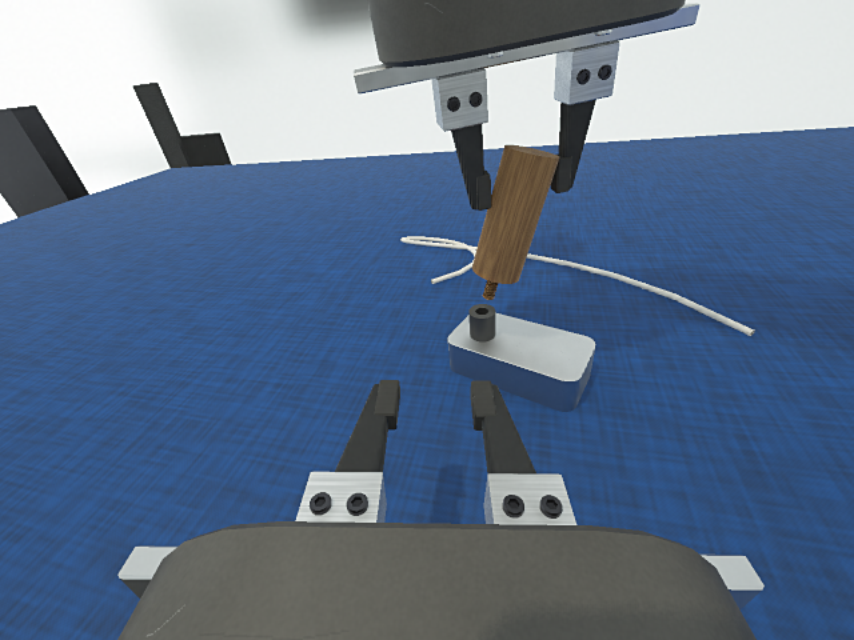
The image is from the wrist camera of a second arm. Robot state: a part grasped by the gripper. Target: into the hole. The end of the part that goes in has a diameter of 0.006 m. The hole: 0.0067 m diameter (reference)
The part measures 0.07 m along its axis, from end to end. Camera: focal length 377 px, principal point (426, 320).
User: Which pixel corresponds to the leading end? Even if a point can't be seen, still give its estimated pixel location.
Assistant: (488, 297)
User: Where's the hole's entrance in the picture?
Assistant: (482, 311)
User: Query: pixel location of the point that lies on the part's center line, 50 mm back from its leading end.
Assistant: (517, 199)
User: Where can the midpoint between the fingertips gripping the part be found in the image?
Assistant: (521, 198)
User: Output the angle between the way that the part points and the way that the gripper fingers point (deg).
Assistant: 20°
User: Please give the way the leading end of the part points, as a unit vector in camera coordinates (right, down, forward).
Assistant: [-0.17, 0.83, 0.53]
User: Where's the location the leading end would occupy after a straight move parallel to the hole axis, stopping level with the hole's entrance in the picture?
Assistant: (488, 311)
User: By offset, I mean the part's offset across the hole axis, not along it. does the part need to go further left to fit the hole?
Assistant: yes
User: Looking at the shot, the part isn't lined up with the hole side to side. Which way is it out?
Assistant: Right
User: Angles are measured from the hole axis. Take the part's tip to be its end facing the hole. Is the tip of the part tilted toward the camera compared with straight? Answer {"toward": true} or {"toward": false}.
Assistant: {"toward": true}
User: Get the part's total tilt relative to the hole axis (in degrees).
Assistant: 16°
